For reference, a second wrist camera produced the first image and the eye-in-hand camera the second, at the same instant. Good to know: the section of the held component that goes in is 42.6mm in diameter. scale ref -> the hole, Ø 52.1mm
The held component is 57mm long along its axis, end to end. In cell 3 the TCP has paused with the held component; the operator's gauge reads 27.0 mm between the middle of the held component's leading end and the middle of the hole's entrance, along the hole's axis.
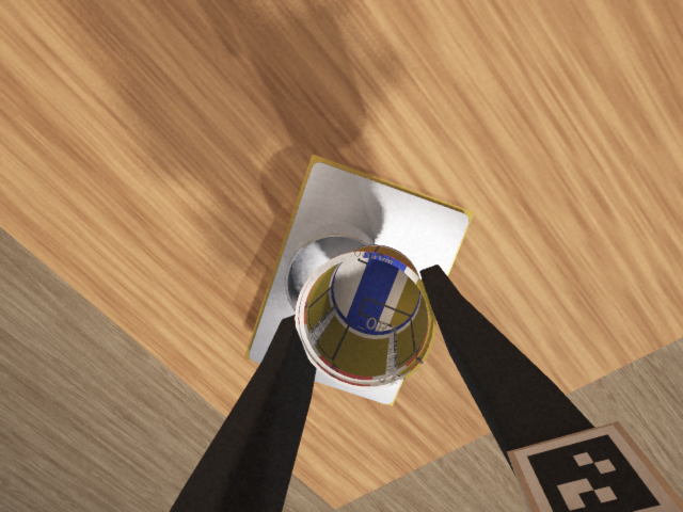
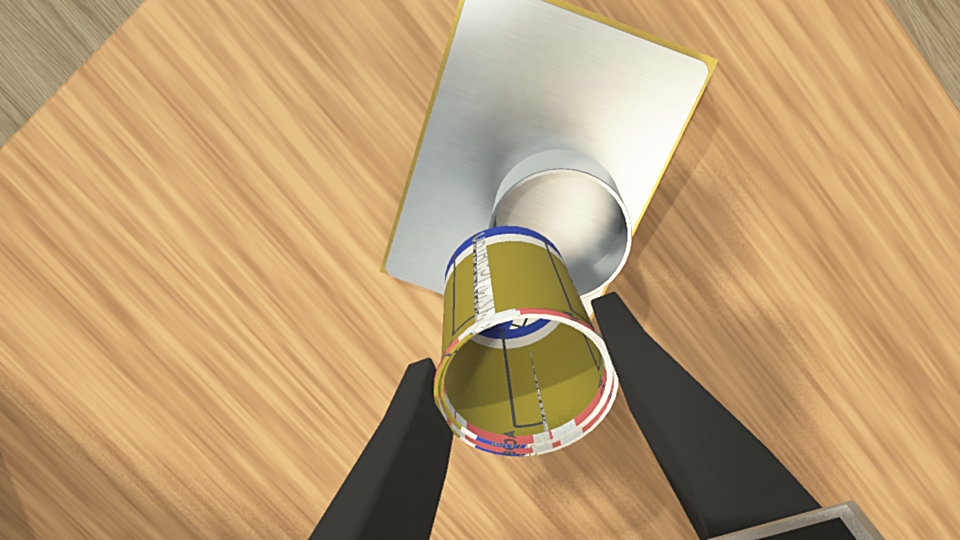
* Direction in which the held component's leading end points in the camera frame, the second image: [-0.06, -0.50, 0.87]
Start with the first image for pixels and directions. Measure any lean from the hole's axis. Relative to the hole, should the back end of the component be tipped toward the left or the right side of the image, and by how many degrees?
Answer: Toward the right side, 8 degrees
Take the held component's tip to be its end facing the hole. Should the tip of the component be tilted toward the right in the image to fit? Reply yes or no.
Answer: no
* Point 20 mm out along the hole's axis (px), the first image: [335, 296]
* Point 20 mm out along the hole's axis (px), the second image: [560, 258]
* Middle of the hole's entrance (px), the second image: [559, 238]
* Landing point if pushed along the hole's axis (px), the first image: [371, 273]
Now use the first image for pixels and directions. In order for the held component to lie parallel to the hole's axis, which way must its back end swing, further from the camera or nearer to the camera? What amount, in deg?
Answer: Further, 7°
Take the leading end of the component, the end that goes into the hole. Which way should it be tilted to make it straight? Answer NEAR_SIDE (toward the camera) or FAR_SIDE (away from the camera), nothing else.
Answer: NEAR_SIDE
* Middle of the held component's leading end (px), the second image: [505, 280]
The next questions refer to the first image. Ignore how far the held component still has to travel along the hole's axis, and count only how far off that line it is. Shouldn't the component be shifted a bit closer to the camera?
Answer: No
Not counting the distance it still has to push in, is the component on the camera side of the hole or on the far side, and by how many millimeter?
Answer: On the camera side, 3.6 mm.
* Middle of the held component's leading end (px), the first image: [376, 289]
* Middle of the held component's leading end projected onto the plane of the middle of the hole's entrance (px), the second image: [509, 251]
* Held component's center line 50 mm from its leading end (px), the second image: [523, 373]
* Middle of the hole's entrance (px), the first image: [336, 284]
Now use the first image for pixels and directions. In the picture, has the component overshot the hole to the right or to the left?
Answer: It has overshot to the right.
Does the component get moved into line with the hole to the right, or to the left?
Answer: left
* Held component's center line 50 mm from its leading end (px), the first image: [365, 316]
